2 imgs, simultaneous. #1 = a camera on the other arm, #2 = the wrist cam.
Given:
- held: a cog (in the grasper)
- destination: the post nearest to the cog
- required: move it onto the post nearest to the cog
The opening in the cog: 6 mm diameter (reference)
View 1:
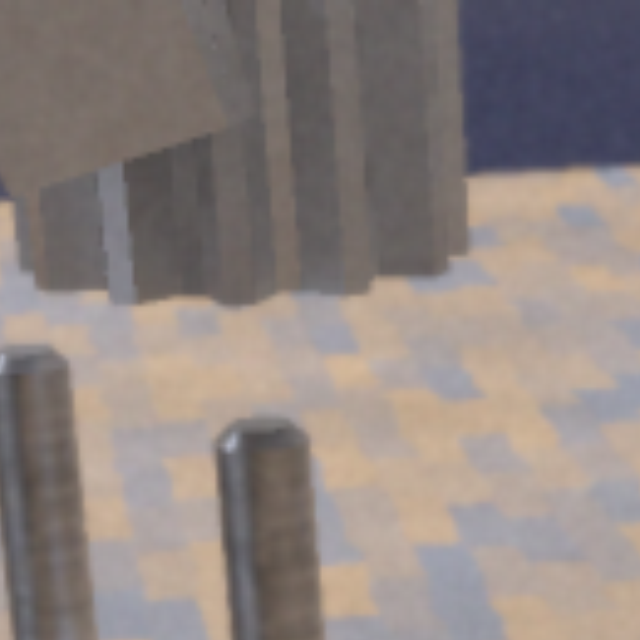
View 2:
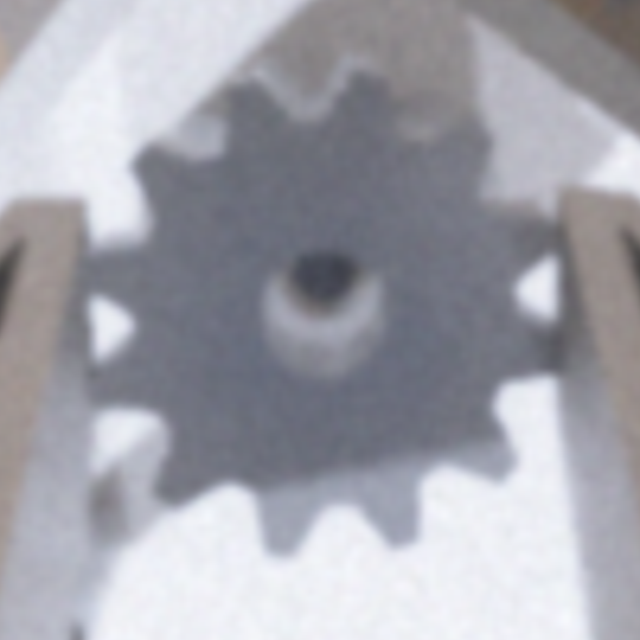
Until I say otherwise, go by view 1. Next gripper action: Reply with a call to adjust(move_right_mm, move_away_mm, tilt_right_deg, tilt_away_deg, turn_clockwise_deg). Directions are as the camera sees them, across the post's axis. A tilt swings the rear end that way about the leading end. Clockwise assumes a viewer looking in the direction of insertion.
adjust(0.0, 0.0, 0, 0, 0)
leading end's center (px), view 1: (246, 260)
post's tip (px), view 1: (260, 423)
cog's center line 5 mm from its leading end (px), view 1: (238, 164)
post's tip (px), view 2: (323, 274)
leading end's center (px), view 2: (323, 287)
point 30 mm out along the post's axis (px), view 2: (324, 323)
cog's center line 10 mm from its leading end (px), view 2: (324, 303)
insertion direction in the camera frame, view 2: [-0.04, 0.00, 1.00]
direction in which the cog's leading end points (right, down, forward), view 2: [-0.04, 0.00, 1.00]
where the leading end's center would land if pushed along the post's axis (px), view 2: (323, 274)
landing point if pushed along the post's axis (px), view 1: (259, 423)
